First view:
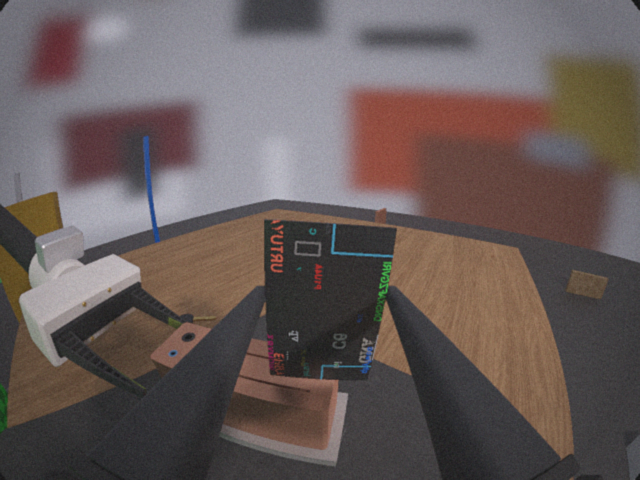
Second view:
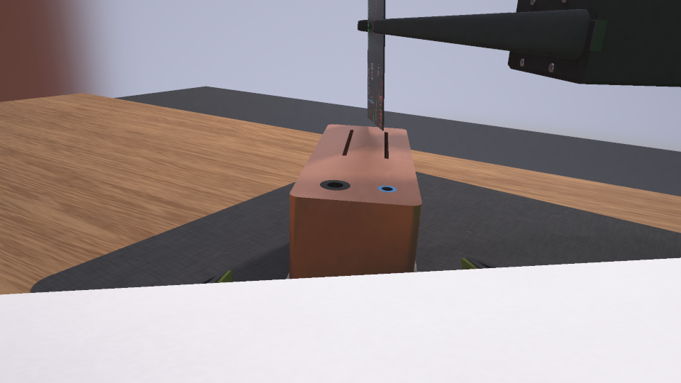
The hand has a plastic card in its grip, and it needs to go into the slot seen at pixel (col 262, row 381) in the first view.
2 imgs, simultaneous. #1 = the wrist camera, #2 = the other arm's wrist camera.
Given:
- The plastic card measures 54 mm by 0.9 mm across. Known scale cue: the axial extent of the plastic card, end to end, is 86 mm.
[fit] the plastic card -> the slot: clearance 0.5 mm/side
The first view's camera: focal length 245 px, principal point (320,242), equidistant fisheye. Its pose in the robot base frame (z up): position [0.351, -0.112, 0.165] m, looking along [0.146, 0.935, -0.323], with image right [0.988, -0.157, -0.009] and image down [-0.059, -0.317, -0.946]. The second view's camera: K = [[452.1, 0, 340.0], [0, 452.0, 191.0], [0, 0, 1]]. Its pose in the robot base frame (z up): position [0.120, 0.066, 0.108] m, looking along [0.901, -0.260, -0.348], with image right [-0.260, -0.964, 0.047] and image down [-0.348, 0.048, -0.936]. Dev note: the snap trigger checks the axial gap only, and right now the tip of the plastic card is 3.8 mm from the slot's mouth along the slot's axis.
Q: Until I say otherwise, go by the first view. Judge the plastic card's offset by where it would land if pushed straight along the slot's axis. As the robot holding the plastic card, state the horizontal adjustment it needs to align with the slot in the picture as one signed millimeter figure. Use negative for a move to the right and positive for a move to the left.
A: +31 mm
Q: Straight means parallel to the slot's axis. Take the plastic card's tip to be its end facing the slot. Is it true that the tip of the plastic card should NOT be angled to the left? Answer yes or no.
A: yes
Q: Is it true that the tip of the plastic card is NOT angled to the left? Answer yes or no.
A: no
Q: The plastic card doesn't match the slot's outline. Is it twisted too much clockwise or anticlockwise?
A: anticlockwise
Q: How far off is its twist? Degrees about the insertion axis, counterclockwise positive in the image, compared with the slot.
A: +10
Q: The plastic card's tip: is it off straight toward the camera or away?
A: Toward, by 2°.
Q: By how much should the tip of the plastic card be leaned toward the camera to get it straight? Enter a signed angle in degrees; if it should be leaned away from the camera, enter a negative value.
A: -2°
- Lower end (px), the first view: (318,379)
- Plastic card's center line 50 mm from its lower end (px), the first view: (325,303)
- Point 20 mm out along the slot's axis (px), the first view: (256,358)
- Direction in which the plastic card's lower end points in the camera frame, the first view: [-0.06, 0.96, 0.27]
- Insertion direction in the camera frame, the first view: [0.01, 0.95, 0.32]
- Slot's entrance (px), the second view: (386,143)
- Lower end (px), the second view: (374,123)
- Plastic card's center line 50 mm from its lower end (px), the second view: (375,31)
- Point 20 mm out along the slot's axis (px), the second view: (389,104)
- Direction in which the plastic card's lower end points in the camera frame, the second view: [0.01, 0.96, 0.29]
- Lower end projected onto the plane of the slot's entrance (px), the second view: (374,129)
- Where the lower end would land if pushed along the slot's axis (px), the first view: (318,383)
